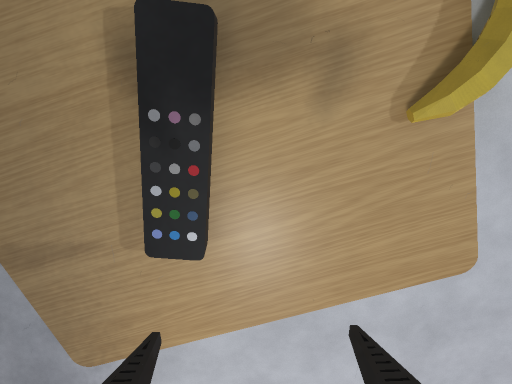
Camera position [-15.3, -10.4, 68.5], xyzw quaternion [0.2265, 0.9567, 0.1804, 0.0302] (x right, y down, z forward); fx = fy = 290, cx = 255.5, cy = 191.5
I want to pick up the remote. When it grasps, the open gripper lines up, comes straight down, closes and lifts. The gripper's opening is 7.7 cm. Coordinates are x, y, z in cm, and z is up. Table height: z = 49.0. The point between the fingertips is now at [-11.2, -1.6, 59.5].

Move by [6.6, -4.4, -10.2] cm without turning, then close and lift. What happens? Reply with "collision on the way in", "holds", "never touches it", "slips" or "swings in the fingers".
collision on the way in
